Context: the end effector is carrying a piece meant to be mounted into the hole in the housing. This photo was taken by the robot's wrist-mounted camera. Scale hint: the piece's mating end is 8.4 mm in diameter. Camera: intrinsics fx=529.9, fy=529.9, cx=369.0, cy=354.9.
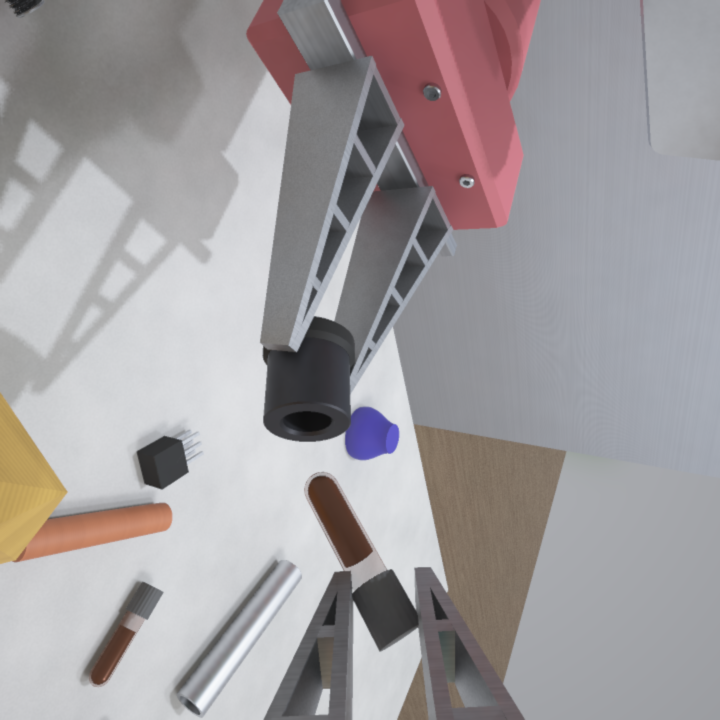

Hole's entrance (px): [307, 424]
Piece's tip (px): [314, 475]
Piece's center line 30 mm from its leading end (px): [376, 591]
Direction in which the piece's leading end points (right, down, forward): [-0.50, -0.72, 0.49]
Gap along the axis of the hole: 11.7 mm
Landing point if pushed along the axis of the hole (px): [314, 431]
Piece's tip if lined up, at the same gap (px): [306, 469]
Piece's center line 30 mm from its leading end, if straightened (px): [311, 612]
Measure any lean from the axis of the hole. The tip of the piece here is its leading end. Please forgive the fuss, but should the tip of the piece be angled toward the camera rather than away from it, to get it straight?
Yes
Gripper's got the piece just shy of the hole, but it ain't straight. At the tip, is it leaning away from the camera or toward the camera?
Away
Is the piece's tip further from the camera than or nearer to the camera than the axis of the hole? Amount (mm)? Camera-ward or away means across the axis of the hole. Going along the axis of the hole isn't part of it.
Further, 3.9 mm
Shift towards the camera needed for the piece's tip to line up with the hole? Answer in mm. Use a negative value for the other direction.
+3.9
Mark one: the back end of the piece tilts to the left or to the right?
right
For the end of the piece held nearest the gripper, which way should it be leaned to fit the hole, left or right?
left
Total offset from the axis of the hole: 4.3 mm
